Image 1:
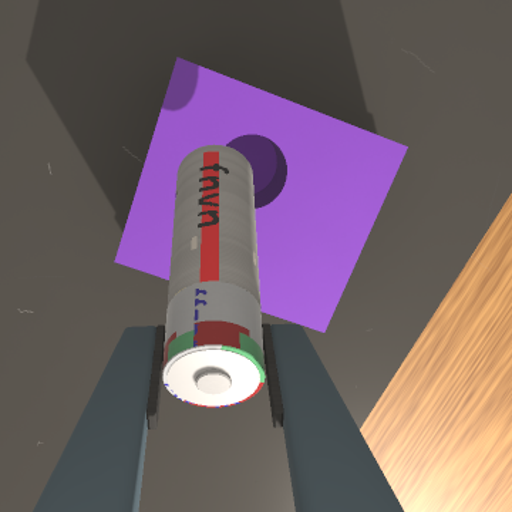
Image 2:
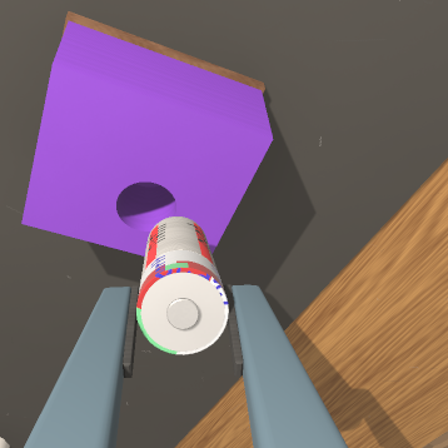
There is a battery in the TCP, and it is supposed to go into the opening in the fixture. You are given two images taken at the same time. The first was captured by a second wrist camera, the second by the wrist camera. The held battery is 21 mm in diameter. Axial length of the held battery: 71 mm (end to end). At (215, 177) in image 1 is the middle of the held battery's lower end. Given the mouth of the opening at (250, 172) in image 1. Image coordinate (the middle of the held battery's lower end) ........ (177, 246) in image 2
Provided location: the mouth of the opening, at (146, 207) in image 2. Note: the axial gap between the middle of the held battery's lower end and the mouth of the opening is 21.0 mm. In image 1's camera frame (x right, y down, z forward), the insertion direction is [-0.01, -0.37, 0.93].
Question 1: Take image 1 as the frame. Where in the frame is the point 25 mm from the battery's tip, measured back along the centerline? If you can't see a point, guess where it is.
(214, 236)
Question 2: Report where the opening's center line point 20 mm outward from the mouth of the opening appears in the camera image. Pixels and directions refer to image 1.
(255, 180)
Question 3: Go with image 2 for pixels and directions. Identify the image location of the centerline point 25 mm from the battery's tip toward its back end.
(178, 264)
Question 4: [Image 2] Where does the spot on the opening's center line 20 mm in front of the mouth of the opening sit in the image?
(144, 242)
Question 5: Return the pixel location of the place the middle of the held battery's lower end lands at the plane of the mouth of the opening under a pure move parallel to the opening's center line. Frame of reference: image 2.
(177, 209)
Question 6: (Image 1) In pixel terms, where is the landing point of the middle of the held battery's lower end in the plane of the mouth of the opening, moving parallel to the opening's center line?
(214, 169)
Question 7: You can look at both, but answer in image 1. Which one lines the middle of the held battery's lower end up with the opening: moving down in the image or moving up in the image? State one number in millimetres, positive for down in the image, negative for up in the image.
1.0
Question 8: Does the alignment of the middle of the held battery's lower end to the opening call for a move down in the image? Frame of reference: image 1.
yes
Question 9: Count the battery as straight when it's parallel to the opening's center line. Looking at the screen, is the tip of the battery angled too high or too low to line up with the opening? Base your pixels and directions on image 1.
Too high
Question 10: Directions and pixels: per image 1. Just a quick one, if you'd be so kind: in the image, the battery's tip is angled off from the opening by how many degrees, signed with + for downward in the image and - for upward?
-28°
